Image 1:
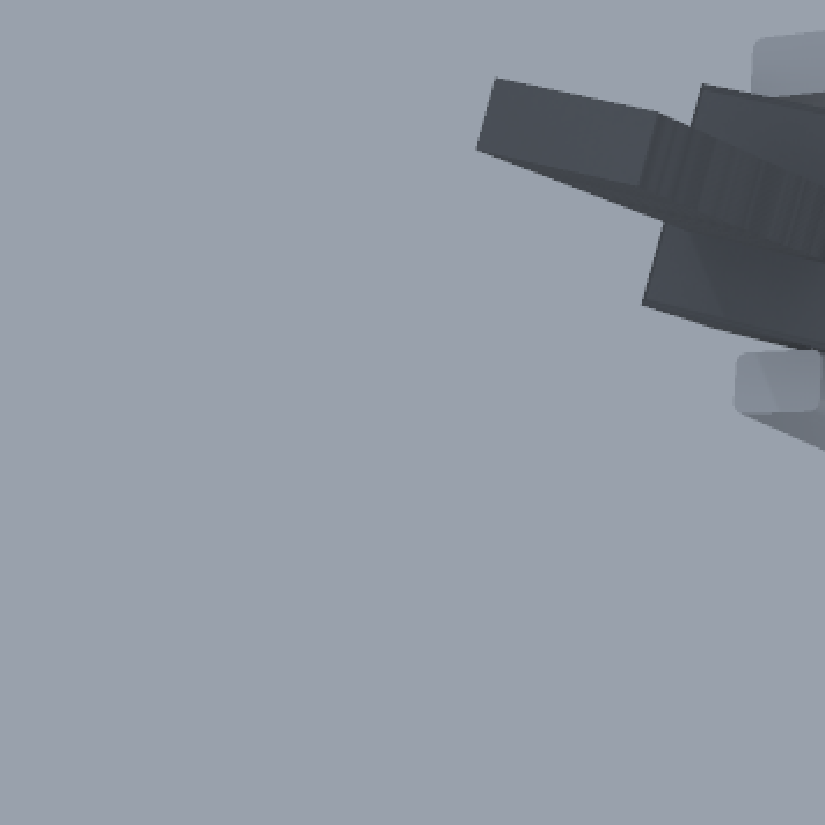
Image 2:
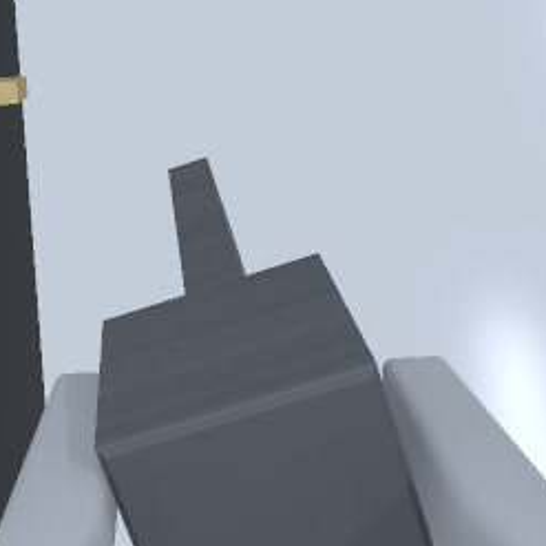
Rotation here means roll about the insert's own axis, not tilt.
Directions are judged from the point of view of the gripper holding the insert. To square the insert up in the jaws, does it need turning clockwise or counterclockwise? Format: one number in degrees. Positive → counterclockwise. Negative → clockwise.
-15
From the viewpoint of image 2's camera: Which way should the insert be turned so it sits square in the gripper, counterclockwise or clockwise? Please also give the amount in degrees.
15° clockwise
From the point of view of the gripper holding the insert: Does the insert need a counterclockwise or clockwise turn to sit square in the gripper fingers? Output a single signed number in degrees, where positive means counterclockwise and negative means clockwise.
-15
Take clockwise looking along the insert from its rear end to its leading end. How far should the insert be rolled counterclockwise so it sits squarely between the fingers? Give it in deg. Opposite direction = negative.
-15
